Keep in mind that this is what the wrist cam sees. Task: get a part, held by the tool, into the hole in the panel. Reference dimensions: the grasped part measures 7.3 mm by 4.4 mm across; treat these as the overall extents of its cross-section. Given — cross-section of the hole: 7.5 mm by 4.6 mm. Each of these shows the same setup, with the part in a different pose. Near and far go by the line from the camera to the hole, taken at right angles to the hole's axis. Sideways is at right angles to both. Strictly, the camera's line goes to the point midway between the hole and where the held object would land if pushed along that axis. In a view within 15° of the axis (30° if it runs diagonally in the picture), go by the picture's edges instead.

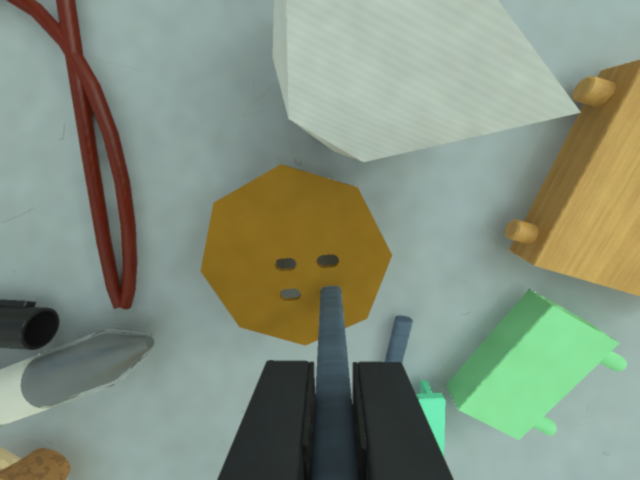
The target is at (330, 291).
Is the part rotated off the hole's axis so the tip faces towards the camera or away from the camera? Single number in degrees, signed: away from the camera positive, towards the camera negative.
0.1
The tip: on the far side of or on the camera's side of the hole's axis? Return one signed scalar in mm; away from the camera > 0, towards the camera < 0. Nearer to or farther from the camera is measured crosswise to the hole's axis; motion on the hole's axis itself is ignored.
0
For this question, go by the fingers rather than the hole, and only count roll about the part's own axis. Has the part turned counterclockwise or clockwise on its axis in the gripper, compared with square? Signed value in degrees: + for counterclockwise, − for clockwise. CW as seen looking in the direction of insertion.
4.8
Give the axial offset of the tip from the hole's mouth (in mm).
0

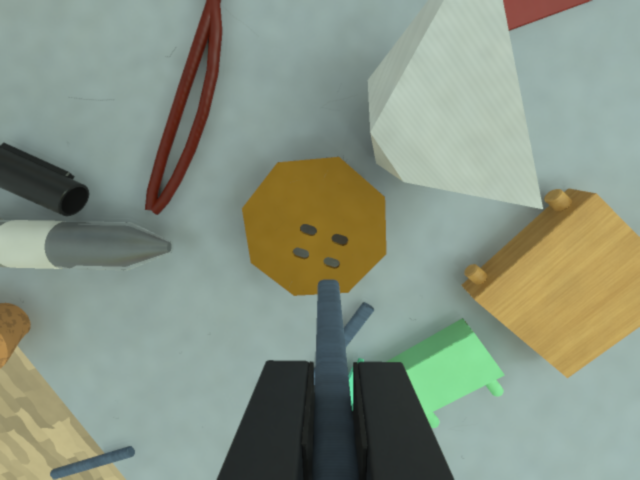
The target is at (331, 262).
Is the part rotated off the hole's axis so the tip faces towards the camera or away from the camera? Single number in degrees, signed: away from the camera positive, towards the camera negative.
-3.6
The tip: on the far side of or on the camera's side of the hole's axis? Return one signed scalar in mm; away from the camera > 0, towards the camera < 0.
-4
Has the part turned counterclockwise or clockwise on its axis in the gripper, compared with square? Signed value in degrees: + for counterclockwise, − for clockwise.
0.0
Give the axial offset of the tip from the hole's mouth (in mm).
30

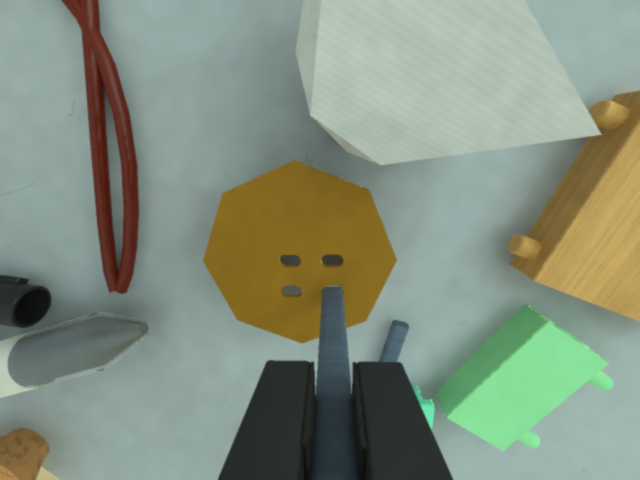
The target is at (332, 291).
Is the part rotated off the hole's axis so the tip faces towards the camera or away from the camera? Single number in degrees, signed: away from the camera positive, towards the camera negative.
0.0
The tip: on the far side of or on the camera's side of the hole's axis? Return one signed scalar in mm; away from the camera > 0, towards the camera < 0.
0
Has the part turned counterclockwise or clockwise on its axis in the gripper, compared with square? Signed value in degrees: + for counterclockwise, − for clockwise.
0.0
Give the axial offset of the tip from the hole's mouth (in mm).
0

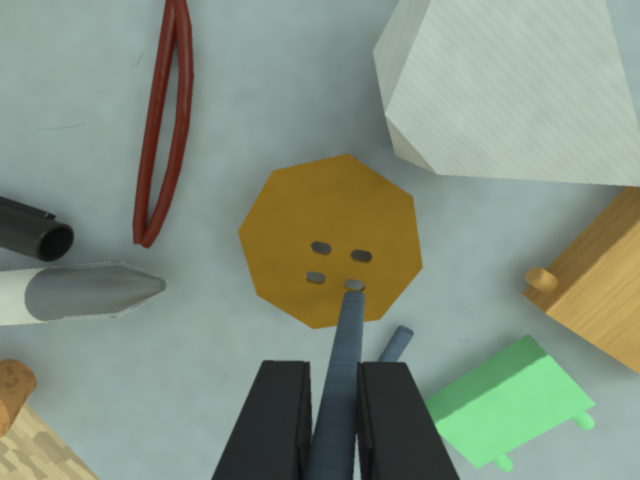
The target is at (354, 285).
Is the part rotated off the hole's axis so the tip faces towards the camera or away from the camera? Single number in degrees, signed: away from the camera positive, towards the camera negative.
1.7
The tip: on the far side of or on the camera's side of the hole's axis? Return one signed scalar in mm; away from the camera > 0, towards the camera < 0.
2
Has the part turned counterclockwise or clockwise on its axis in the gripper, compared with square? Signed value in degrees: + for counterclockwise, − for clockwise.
-0.1
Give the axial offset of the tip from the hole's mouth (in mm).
5

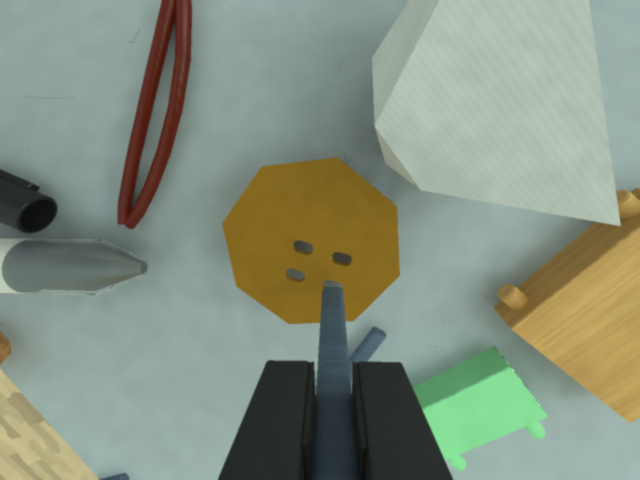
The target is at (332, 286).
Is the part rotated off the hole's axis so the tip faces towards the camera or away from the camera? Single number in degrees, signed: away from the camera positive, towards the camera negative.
1.5
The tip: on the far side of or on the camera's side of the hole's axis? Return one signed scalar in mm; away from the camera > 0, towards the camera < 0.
-1
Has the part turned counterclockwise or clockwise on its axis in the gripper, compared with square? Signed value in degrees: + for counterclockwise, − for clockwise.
0.0
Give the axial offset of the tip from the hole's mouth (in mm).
6

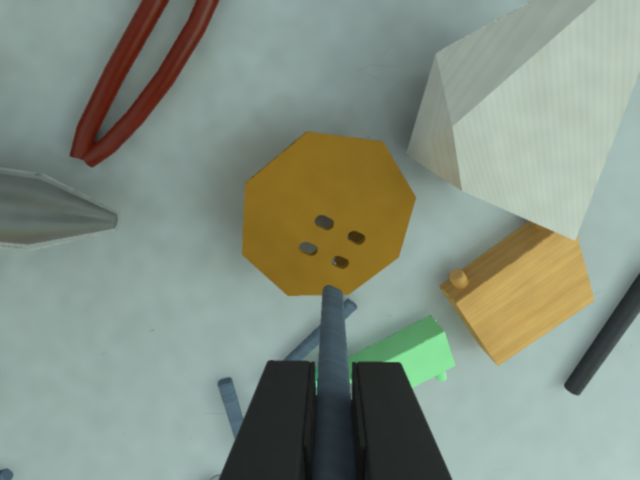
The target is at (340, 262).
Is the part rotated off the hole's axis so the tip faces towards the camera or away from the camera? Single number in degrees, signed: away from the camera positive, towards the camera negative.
14.5
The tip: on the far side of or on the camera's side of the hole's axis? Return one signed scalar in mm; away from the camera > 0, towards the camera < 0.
1
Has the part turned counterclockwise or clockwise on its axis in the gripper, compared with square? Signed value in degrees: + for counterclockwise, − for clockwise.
-27.6
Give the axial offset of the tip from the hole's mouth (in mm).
12

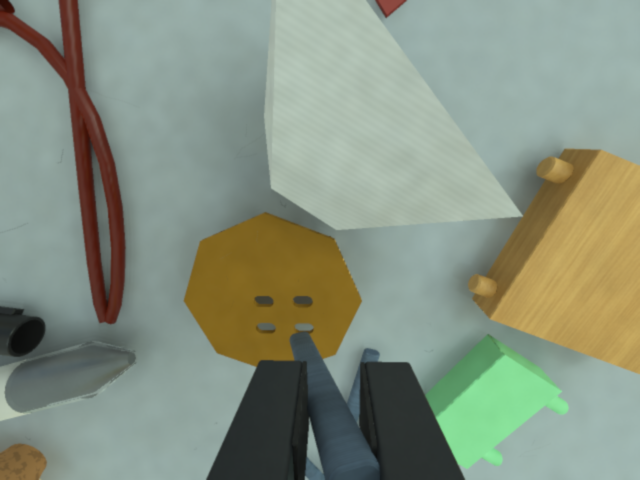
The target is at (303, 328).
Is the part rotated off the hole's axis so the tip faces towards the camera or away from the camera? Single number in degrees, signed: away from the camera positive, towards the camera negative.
23.8
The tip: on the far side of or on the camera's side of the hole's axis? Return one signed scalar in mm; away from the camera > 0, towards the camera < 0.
-1
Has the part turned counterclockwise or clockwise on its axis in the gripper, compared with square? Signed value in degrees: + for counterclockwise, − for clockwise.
8.2
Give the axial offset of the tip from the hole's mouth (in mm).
8

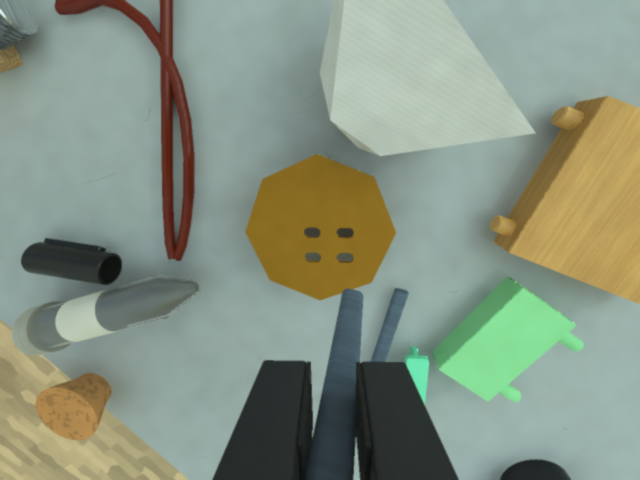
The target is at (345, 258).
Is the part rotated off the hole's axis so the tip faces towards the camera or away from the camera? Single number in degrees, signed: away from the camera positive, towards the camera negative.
0.7
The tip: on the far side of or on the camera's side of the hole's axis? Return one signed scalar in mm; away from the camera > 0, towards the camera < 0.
2
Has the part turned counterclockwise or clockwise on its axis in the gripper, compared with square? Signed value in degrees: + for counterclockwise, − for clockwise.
-11.6
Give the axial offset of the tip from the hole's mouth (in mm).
29
